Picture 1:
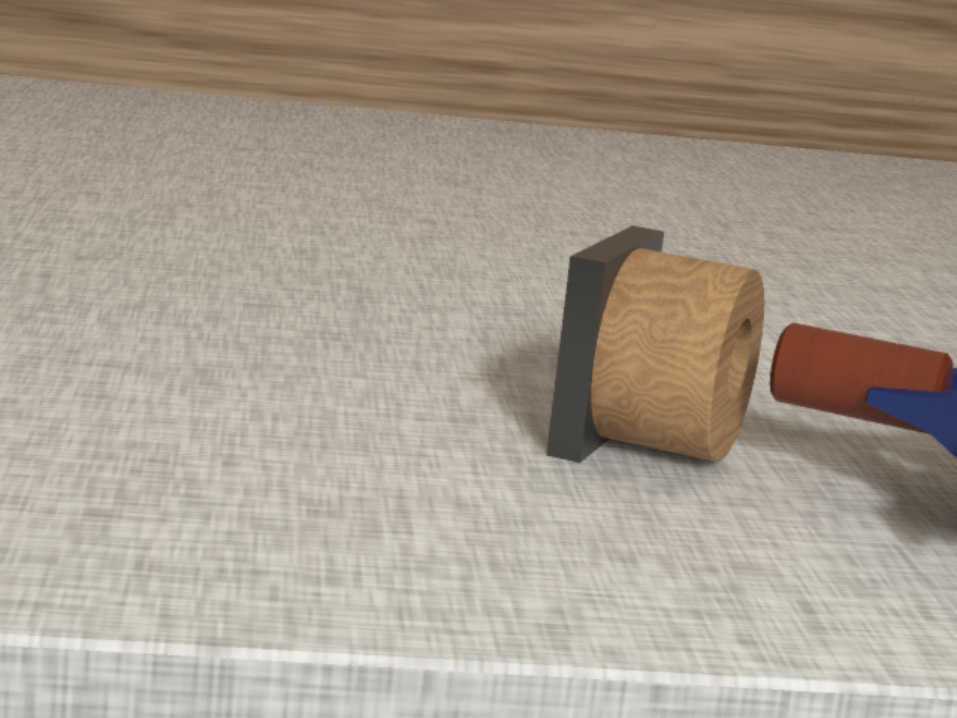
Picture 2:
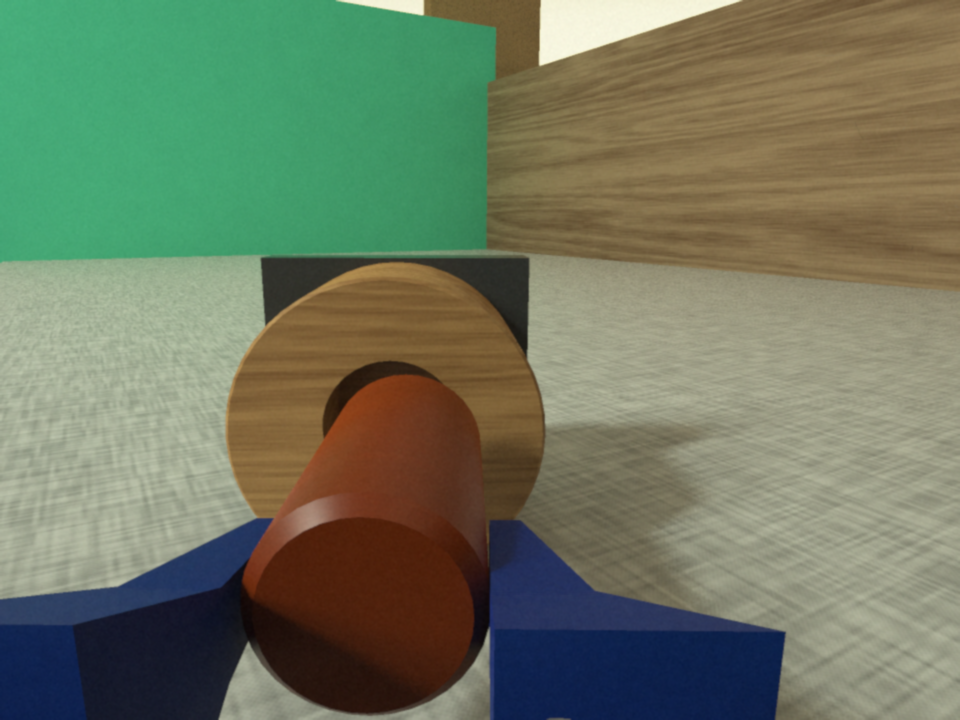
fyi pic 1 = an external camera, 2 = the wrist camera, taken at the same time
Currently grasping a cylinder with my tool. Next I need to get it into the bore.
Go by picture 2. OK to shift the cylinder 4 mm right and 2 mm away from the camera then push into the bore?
No. That move goes the wrong way. Swing the cylinder's tail end 2° right, pivoting on its tip. Shift the cylinder 4 mm left and 2 mm away from the camera. Then guide it straight in.
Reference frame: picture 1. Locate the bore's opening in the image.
(739, 359)
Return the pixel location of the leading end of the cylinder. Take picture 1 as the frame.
(780, 361)
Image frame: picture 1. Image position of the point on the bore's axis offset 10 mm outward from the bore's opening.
(769, 365)
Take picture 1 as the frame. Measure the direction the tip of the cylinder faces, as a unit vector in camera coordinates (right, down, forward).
[-0.91, -0.20, 0.36]
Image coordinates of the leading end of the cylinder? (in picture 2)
(408, 442)
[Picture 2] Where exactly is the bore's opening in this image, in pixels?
(391, 427)
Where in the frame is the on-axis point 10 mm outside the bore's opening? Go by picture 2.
(387, 444)
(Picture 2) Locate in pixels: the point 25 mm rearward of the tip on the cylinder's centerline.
(393, 500)
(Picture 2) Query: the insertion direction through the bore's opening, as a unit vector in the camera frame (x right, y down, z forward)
[-0.06, -0.22, 0.97]
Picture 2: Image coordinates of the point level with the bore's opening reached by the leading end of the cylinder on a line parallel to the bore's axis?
(411, 421)
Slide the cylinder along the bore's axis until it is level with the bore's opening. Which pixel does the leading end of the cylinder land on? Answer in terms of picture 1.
(743, 353)
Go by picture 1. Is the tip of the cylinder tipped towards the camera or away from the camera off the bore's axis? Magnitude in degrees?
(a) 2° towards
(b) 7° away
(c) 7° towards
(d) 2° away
d
